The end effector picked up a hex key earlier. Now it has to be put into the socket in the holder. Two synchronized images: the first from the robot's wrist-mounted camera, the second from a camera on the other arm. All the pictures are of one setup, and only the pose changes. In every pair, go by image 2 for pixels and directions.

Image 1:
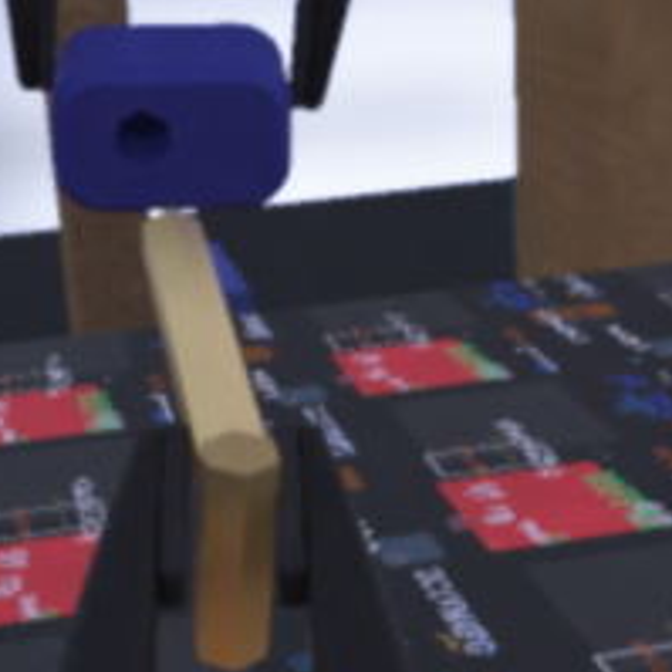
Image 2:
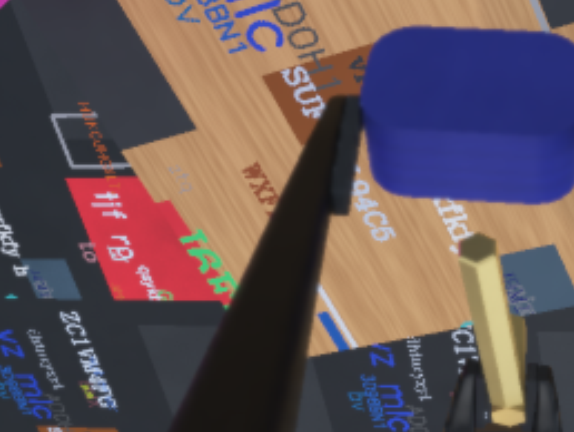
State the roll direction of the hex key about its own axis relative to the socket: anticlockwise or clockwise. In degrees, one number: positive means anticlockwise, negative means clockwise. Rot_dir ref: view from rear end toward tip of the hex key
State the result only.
-3

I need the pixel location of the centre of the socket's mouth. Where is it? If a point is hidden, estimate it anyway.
[451, 159]

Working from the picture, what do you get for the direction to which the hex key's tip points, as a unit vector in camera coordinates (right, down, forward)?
[-0.13, -0.71, -0.69]

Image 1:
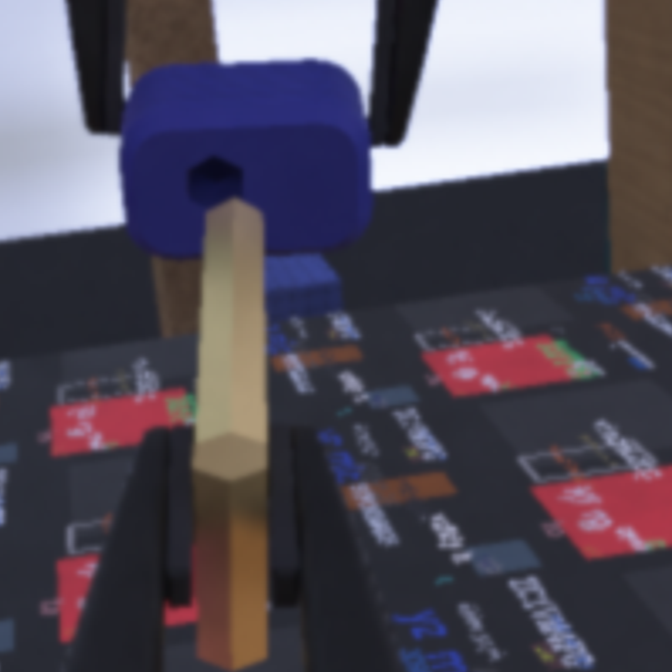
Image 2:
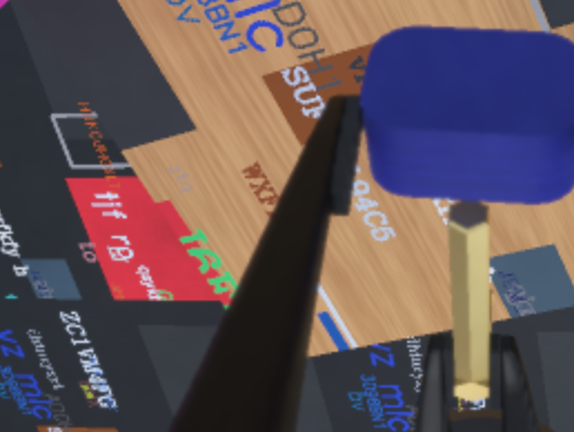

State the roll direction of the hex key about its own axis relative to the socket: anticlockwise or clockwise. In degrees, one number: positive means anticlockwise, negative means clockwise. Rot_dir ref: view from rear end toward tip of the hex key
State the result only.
-2

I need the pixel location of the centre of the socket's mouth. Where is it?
[451, 159]

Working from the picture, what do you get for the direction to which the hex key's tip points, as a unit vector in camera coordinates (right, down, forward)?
[-0.01, -0.70, -0.71]

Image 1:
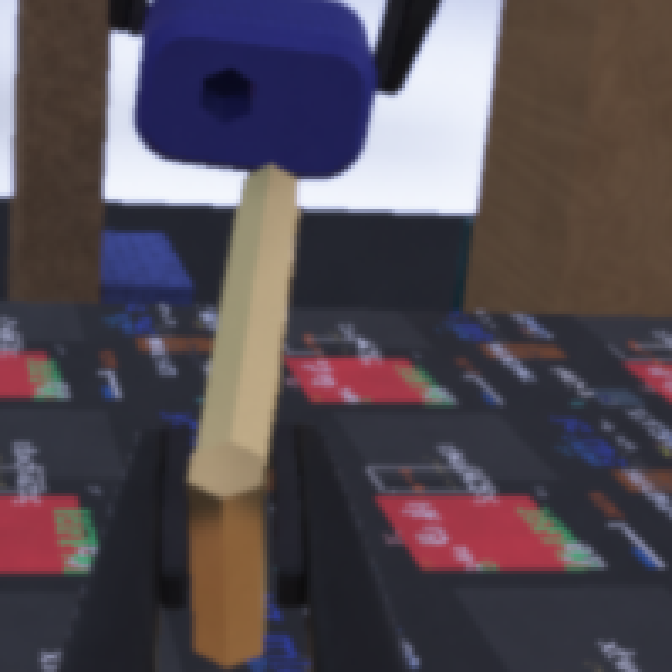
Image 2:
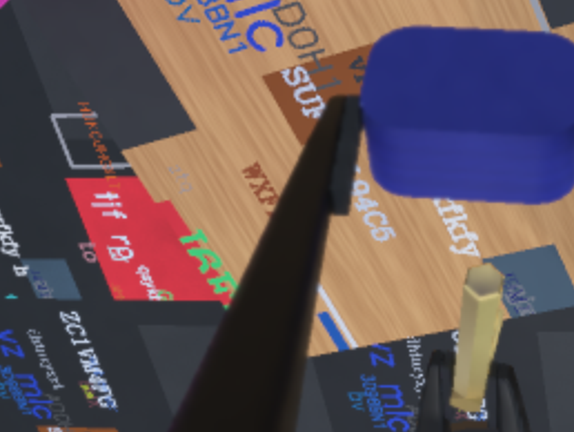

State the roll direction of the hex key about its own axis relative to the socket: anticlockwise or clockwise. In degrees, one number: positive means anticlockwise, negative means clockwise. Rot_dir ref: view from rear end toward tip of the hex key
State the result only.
9

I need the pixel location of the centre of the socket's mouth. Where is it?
[451, 159]

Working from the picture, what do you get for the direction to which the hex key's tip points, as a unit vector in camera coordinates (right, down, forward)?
[0.05, -0.60, -0.80]

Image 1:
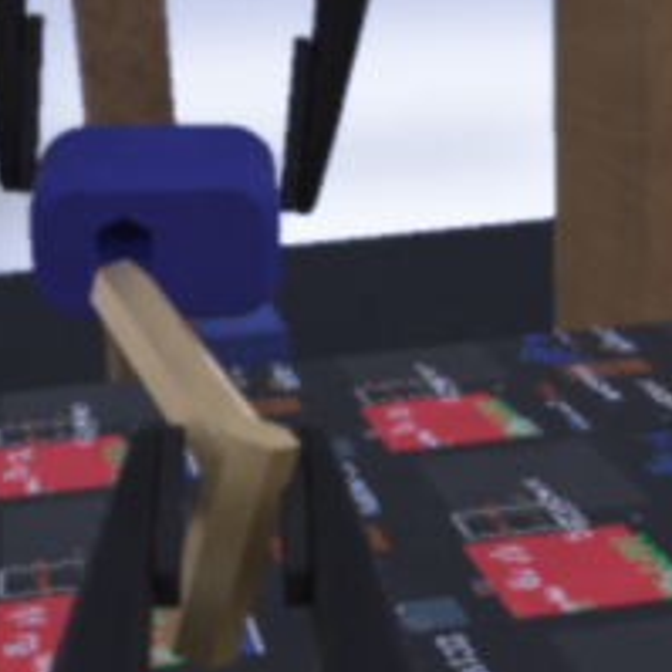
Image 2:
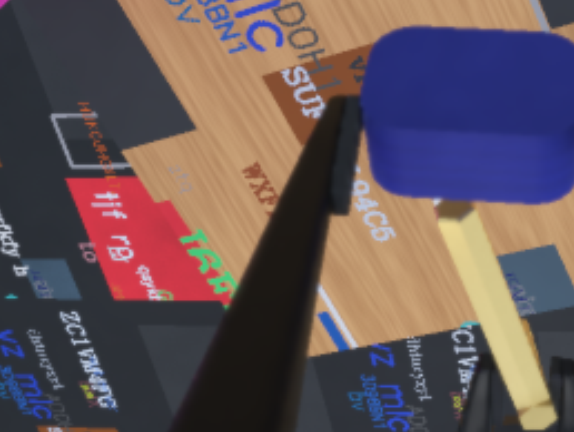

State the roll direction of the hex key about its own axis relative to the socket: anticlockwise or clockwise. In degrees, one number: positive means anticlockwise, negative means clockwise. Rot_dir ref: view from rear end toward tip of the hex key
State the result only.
-17

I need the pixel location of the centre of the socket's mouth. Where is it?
[451, 159]

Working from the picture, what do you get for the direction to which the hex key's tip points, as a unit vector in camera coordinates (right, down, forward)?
[-0.28, -0.78, -0.56]

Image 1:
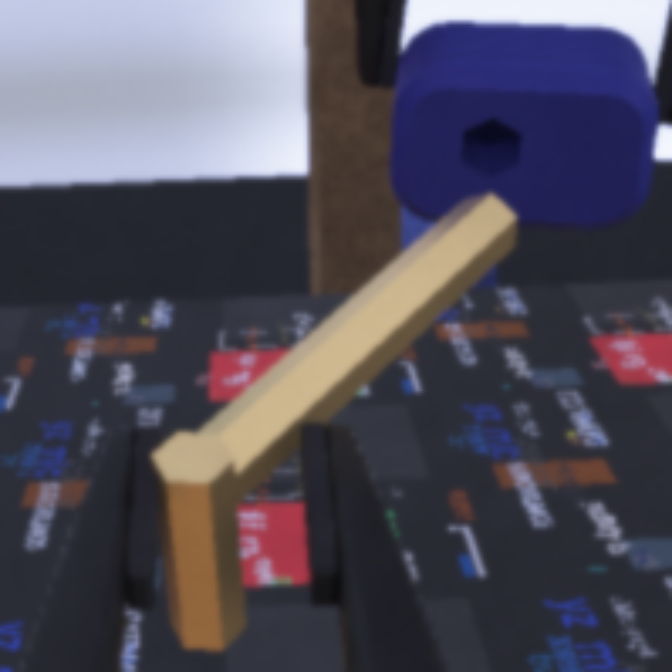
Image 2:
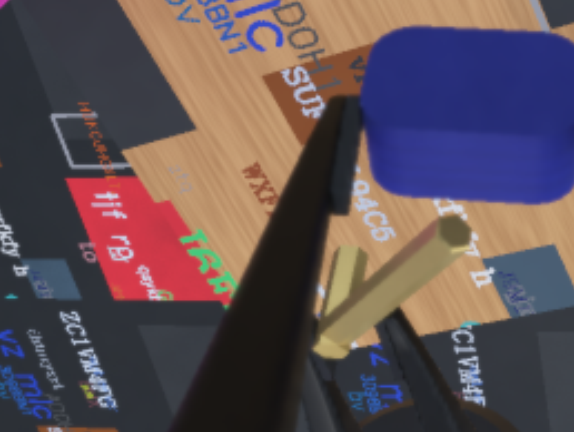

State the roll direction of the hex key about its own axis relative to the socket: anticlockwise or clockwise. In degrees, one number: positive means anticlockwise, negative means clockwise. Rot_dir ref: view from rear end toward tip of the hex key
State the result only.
0

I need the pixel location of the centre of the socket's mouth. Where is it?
[451, 159]

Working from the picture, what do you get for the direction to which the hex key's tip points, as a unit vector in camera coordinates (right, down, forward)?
[0.48, -0.50, -0.72]
